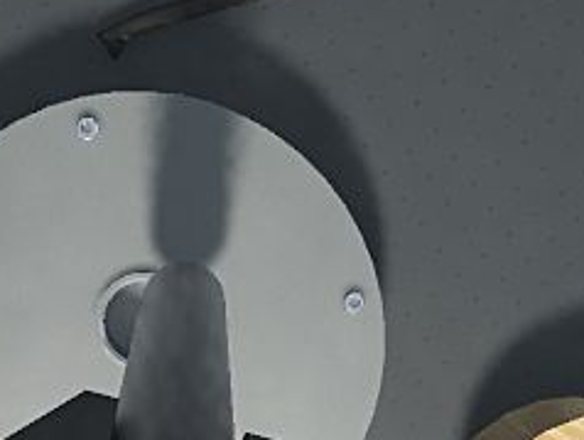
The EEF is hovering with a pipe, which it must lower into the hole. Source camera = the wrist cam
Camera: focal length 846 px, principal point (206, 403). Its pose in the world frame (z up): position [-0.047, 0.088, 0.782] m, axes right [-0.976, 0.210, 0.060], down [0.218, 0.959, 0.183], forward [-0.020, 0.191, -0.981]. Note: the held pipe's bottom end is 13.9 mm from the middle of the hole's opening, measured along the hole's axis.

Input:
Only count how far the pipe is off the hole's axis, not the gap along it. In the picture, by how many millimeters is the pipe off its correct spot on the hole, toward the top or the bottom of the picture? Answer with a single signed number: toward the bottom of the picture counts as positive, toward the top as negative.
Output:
-6.2 mm
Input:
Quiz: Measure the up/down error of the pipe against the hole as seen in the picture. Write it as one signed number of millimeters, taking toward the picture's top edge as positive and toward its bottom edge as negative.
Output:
+6.2 mm
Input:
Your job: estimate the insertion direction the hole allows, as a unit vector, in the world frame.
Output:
[0.00, 0.00, -1.00]
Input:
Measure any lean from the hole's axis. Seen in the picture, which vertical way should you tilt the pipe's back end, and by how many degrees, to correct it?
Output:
Up, 13°
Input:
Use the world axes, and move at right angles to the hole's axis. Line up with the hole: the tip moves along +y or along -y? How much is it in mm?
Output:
4.0 mm +y
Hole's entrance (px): (144, 322)
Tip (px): (183, 302)
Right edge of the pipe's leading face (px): (225, 302)
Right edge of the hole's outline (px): (185, 322)
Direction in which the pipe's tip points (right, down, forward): [0.00, -0.40, 0.92]
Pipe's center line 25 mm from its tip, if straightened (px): (188, 309)
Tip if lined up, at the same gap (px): (144, 328)
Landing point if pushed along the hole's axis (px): (181, 298)
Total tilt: 14 deg
